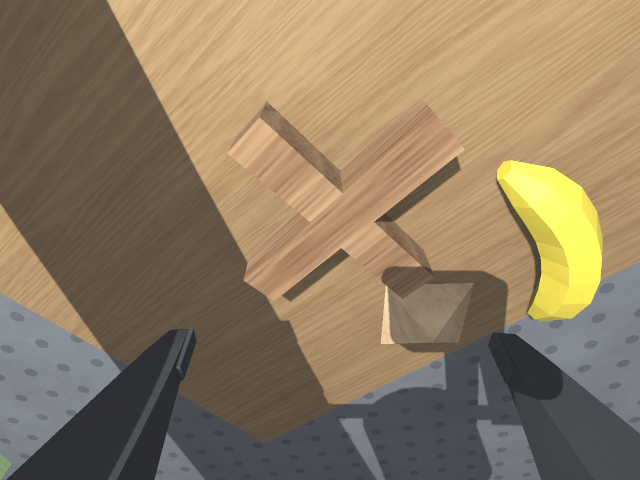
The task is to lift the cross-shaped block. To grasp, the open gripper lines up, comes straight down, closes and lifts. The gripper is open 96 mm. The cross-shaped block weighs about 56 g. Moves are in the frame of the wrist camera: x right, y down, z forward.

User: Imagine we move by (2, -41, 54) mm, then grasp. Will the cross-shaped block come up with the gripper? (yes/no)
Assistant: yes

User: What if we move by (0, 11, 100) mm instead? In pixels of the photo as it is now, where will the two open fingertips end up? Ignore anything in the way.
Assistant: (250, 311) and (414, 313)

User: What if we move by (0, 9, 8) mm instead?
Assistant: (202, 354) and (479, 358)

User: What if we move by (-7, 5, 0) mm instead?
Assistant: (175, 349) and (469, 353)

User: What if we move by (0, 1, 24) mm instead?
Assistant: (215, 320) and (462, 324)
